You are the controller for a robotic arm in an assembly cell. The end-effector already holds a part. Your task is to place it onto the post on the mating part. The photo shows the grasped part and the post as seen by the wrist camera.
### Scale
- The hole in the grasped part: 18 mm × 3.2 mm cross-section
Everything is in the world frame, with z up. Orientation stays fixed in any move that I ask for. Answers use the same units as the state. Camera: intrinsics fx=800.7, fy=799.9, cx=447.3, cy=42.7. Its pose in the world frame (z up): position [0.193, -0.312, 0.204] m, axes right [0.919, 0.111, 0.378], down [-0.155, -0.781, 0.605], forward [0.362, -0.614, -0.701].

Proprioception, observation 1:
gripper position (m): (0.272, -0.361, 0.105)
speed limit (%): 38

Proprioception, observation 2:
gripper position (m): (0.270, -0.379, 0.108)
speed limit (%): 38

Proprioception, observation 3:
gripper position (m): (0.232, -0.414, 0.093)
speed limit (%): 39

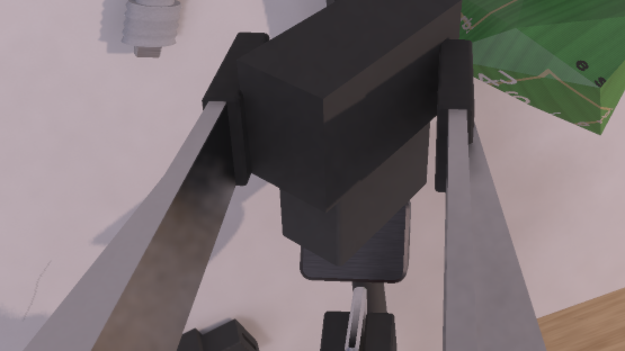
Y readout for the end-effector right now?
-0.414 m
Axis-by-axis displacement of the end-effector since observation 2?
(-0.038, -0.035, -0.015)
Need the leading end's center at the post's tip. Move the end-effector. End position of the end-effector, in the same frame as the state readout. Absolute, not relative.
(0.229, -0.433, 0.105)
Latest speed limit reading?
39%
